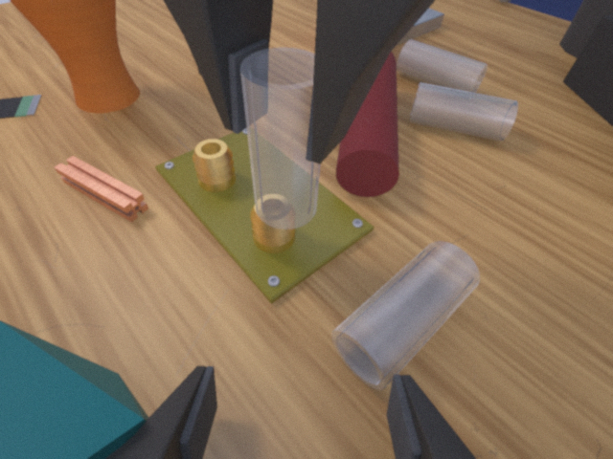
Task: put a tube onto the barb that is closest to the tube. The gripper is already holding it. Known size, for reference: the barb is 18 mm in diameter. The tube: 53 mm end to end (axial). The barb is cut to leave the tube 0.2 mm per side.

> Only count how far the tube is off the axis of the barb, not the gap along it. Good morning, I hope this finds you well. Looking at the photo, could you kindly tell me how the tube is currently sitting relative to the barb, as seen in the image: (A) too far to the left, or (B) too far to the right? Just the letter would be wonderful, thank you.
B
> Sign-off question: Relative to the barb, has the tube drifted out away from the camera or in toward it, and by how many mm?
In toward the camera, 3.8 mm
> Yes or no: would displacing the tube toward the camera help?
No
